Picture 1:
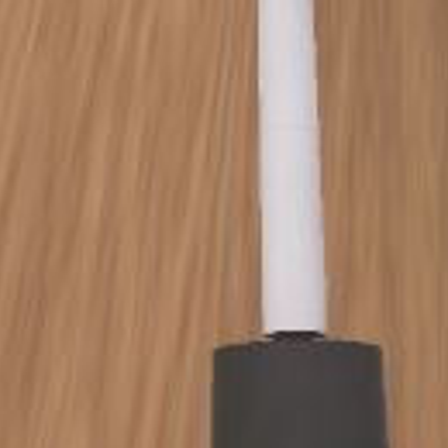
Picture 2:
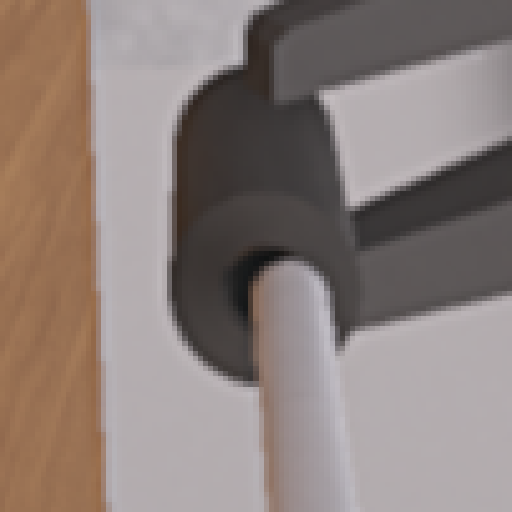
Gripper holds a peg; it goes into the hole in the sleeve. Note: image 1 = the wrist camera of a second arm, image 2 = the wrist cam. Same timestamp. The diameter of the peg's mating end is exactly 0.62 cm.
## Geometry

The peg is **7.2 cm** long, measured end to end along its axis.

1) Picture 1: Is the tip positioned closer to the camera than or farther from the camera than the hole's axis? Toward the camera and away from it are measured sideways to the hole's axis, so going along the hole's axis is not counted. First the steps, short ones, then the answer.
Picture 1: tip at [295, 335], hole at [296, 351]
Picture 2: tip at [289, 298], hole at [264, 289]
Let g be the gap along the axis, d the offset away from picture 1's camera, and s the offset to the right in picture 1
s ≈ -0.1 mm
In picture 1 it looks 1.4 mm out along the axis: 0.99 g - 0.12 d = 1.4
In picture 2 it looks 2.1 mm across the axis (right is positive): -1.0 d + 0.09 s = 2.1
Solving: g = 1.2 mm, d = -2.1 mm
So: Closer
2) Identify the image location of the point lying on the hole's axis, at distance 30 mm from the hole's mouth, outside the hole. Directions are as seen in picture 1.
[287, 48]
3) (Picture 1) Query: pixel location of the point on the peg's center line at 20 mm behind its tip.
[288, 123]
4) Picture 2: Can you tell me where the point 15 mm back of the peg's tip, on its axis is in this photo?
[300, 403]
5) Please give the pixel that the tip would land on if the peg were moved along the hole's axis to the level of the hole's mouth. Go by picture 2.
[289, 291]
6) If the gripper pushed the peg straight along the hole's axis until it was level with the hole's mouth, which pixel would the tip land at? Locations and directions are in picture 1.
[295, 348]
